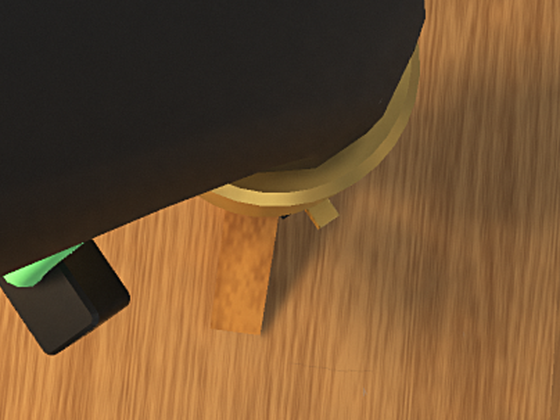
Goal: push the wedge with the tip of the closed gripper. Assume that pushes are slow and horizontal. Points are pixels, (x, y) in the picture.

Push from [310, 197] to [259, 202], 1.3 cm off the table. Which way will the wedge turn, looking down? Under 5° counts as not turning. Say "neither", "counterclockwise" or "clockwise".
counterclockwise
